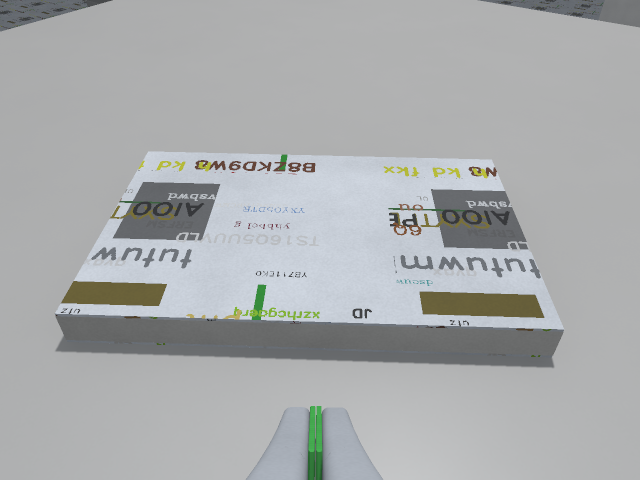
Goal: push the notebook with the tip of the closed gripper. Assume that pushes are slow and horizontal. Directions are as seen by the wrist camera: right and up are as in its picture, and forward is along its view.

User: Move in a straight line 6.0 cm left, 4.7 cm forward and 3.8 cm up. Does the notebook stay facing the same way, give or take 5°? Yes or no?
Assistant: No

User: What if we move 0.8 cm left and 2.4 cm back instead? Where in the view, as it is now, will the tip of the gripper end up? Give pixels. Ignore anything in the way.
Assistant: (273, 465)

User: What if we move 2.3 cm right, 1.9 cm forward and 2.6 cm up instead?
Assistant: (397, 306)

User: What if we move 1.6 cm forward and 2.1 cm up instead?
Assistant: (316, 326)
